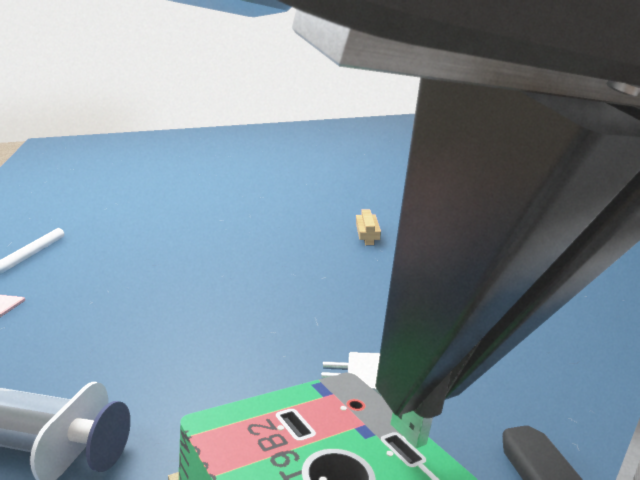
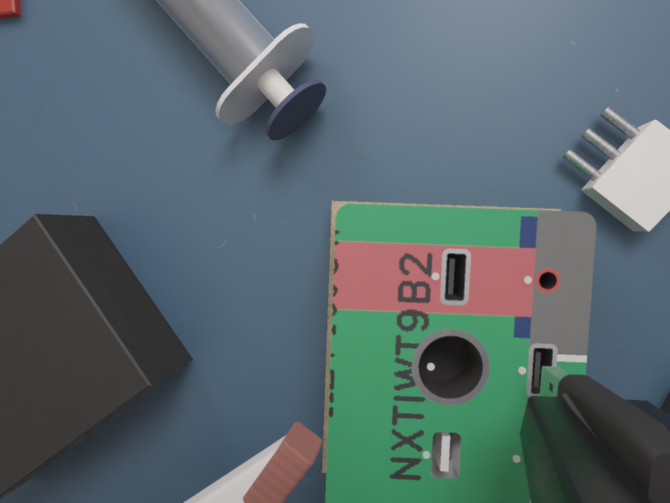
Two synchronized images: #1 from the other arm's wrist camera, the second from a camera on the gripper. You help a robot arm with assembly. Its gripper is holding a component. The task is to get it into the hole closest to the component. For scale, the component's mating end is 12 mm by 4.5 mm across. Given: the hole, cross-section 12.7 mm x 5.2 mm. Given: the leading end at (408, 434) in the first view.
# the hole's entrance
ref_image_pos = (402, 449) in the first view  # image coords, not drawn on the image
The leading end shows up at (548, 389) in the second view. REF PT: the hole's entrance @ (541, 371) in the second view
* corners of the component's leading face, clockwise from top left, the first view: (389, 424), (400, 420), (427, 445), (416, 449)
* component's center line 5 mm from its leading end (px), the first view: (410, 420)
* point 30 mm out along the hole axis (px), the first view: (419, 364)
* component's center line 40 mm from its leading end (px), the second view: (662, 484)
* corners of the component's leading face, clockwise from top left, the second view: (541, 365), (559, 366), (555, 412), (538, 411)
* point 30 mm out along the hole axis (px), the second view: (608, 419)
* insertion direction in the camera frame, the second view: [0.02, -0.06, 1.00]
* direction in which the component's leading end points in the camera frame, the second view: [0.02, -0.08, 1.00]
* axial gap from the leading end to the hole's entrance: 7.5 mm
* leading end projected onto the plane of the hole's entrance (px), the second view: (535, 378)
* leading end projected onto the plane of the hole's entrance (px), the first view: (404, 454)
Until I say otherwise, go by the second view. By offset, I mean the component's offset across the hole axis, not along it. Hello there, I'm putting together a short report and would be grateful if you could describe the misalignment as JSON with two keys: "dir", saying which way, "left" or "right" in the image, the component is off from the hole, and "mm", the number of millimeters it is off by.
{"dir": "left", "mm": 1.6}
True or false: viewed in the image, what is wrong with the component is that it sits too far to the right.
False
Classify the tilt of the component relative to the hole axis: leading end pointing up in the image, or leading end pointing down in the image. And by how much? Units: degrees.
up, 1 deg
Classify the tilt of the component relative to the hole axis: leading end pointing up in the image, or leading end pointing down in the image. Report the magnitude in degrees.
up, 1 deg
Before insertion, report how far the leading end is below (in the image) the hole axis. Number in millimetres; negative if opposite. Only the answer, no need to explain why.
2.2
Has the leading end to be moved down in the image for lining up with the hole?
no
